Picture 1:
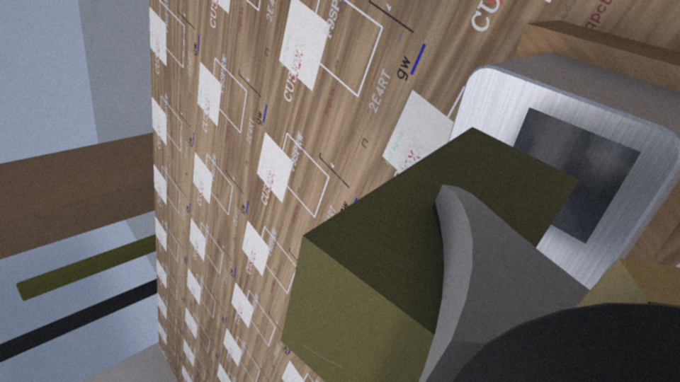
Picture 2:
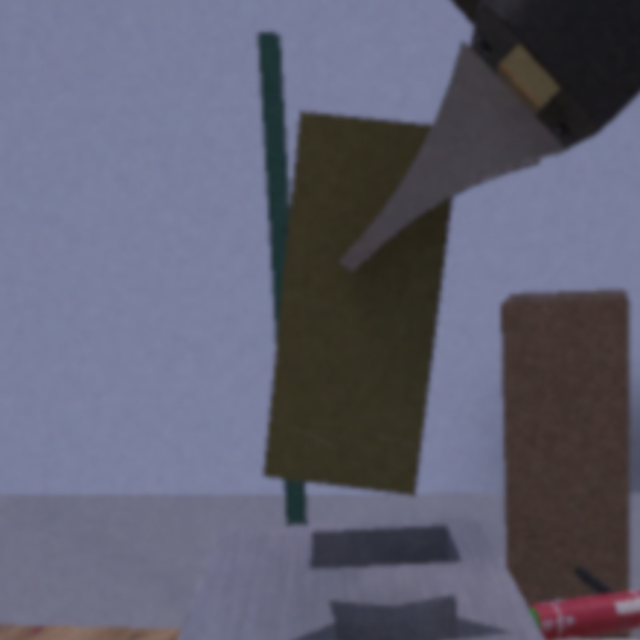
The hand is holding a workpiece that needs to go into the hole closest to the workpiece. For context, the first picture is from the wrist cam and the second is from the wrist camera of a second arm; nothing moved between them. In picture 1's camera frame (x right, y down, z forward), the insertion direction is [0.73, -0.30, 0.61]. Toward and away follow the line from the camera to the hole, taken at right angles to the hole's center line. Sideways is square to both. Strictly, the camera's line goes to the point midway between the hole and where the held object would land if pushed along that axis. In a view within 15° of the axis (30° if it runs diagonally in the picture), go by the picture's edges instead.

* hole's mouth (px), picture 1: [557, 175]
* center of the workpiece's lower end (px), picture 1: [498, 196]
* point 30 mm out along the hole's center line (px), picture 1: [520, 199]
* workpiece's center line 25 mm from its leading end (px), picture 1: [471, 224]
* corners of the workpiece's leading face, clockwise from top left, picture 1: [472, 126], [579, 179], [523, 262], [435, 208]
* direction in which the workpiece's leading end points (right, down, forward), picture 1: [0.62, -0.37, 0.69]
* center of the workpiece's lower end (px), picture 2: [344, 472]
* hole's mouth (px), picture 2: [382, 546]
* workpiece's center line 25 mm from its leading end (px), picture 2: [354, 380]
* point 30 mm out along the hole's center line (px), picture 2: [377, 439]
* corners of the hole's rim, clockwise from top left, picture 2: [311, 531], [447, 525], [462, 562], [310, 569]
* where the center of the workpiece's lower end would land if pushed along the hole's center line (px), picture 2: [348, 554]
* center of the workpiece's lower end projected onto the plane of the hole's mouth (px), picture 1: [527, 179]

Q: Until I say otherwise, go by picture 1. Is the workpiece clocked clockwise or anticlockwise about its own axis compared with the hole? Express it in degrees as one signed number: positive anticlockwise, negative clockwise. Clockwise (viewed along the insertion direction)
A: -5

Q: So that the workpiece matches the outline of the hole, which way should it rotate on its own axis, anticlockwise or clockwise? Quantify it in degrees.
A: 5° anticlockwise

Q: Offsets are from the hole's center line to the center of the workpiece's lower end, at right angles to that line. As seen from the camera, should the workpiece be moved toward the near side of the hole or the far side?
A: near

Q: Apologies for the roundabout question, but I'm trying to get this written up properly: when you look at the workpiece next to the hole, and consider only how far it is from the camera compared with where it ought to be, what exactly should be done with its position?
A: Move it closer to the camera

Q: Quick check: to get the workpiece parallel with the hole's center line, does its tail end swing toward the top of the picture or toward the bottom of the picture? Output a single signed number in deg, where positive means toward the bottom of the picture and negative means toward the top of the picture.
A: -8

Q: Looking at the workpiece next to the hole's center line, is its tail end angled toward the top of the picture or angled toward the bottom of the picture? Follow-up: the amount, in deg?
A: 8° down

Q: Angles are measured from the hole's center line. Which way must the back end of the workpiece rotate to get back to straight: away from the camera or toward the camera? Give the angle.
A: Away from the camera, 5°

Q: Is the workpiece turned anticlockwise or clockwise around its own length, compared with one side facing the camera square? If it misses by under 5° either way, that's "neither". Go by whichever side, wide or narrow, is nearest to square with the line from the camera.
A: anticlockwise
